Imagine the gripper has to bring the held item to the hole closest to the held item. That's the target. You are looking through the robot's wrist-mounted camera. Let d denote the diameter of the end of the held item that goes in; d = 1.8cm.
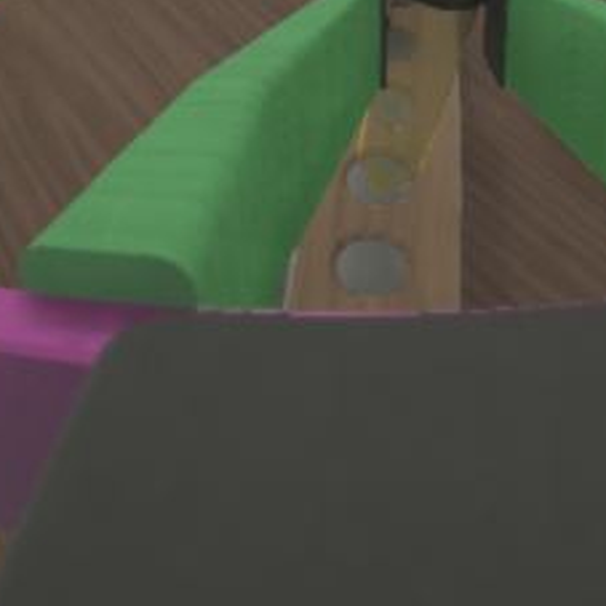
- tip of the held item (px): [381, 188]
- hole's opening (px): [379, 175]
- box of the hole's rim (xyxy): [346, 150, 412, 202]
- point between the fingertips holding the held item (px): [434, 6]
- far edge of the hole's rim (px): [382, 150]
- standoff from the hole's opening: 6.4 mm
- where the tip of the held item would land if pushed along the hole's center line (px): [380, 201]
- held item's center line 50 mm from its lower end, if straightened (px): [394, 57]
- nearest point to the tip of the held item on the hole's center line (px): [381, 162]

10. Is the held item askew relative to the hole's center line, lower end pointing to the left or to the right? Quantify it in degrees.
left, 6°

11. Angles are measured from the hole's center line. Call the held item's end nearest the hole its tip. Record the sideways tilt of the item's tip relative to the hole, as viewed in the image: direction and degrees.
Left, 6°

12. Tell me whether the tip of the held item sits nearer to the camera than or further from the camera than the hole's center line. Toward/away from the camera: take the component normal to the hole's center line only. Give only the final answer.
nearer

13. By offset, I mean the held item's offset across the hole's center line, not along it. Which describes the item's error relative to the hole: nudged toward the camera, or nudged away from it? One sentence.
It's nudged toward the camera.

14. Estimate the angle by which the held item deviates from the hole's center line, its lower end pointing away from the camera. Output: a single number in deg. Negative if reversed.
1
